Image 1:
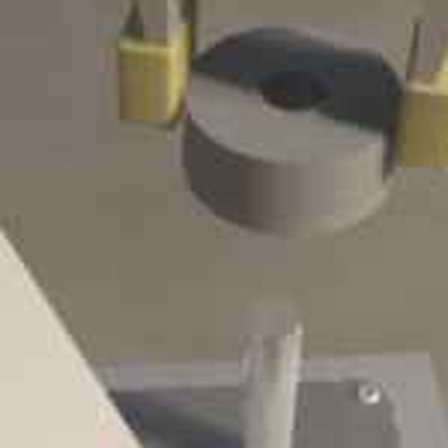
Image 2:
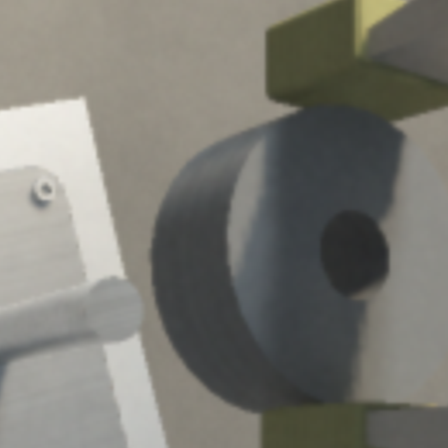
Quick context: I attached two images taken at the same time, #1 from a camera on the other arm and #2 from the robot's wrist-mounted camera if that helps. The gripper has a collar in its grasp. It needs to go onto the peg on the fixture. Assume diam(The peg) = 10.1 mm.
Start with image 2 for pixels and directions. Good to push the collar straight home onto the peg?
Yes. It's lined up and straight, so push it straight on.
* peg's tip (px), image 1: (275, 317)
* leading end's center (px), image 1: (287, 164)
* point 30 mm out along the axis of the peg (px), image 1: (284, 203)
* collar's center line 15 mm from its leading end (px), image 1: (292, 97)
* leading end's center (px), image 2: (271, 273)
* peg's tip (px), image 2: (115, 309)
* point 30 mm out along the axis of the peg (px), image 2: (228, 282)
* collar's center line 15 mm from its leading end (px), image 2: (348, 256)
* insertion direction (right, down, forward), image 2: [-0.66, -0.01, 0.75]
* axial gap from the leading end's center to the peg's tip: 39.4 mm
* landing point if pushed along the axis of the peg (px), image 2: (116, 309)
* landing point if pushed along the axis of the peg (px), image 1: (275, 318)
